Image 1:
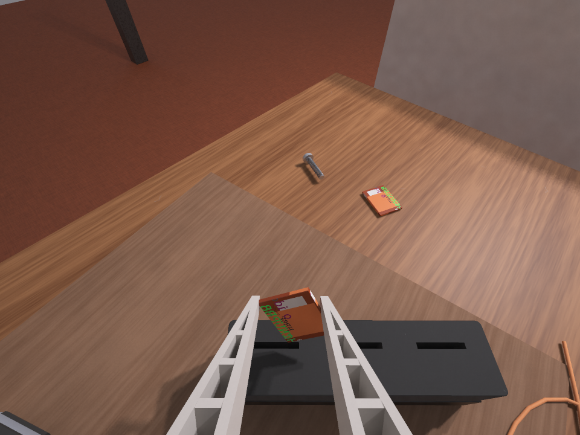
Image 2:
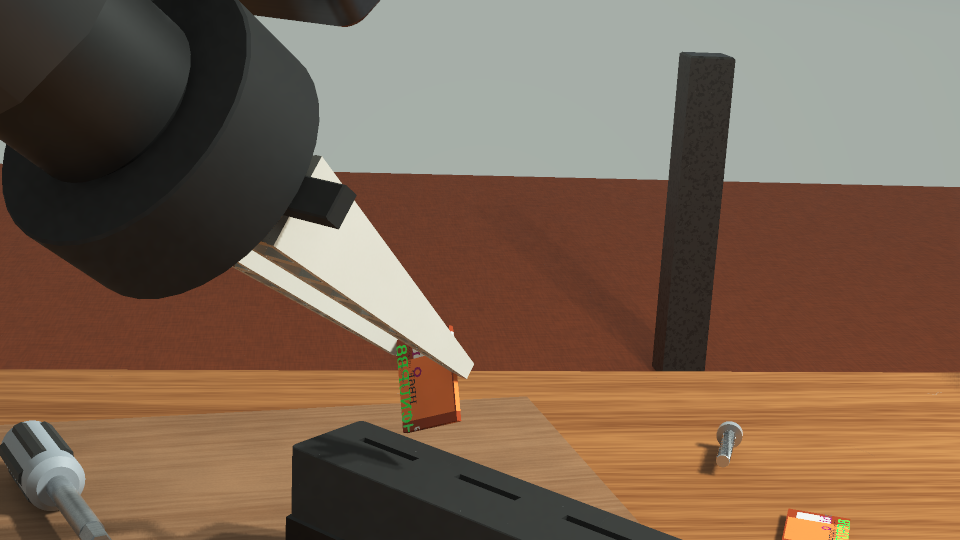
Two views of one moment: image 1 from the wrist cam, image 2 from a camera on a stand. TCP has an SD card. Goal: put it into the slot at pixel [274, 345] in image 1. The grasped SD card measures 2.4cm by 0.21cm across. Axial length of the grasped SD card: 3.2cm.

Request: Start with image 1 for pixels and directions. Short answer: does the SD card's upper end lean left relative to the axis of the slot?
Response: Yes
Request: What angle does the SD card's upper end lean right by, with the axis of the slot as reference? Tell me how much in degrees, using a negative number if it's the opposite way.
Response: -25
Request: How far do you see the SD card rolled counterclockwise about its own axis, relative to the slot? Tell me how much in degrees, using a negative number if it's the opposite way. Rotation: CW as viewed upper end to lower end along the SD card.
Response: 0
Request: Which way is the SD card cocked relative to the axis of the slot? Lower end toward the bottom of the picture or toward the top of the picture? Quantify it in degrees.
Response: Down, 17°
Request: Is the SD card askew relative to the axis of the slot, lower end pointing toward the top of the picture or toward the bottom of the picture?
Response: Down
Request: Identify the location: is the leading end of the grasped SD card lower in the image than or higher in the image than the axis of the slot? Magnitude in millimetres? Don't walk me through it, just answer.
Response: Higher, 1.0 mm
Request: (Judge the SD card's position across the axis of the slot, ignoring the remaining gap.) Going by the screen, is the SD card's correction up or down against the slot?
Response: The correction is down on the screen.
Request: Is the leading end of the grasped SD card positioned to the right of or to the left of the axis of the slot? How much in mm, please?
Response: Right, 18.0 mm
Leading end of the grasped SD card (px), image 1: (310, 336)
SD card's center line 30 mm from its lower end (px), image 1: (284, 298)
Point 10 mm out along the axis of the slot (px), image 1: (273, 340)
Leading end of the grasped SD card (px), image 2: (431, 427)
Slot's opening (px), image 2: (388, 449)
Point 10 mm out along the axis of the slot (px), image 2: (389, 421)
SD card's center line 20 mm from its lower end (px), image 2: (426, 367)
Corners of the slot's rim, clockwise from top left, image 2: (358, 440), (364, 437), (419, 458), (412, 461)
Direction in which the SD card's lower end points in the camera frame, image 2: [0.09, 0.96, -0.26]
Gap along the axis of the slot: 12.8 mm
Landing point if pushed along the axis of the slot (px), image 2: (430, 463)
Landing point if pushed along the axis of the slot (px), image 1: (309, 343)
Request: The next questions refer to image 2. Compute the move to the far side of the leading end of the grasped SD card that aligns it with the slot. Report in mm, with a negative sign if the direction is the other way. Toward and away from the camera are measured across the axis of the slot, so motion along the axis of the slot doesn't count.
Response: 11.0
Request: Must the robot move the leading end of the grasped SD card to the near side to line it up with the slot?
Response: No
